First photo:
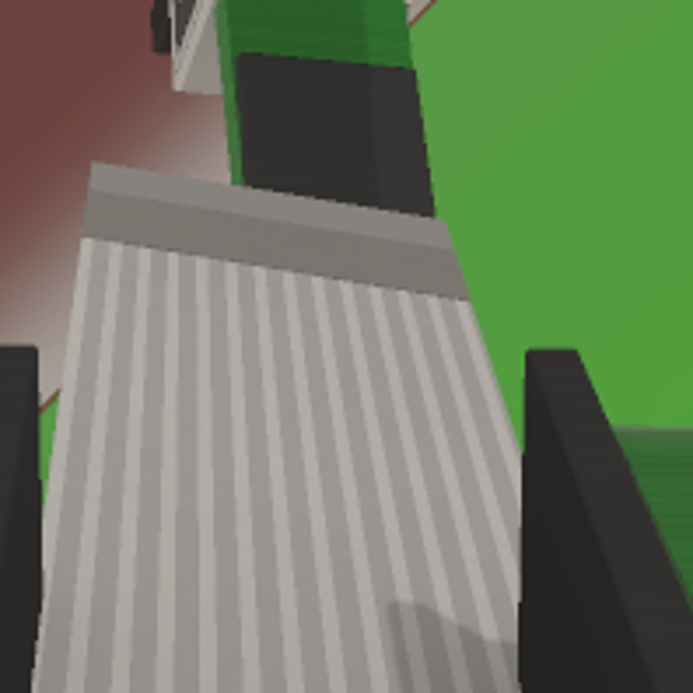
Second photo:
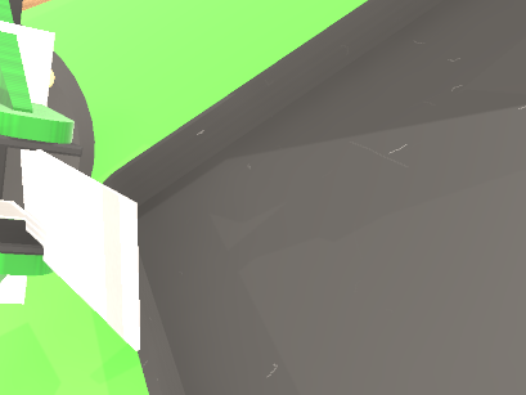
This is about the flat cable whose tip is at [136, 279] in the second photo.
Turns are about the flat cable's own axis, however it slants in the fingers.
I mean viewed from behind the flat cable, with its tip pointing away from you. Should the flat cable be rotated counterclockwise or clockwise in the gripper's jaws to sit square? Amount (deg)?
counterclockwise, 10°

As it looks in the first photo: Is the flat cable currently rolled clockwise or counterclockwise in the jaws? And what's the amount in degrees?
clockwise, 10°

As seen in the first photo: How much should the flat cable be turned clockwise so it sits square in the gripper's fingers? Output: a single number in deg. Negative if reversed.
-10
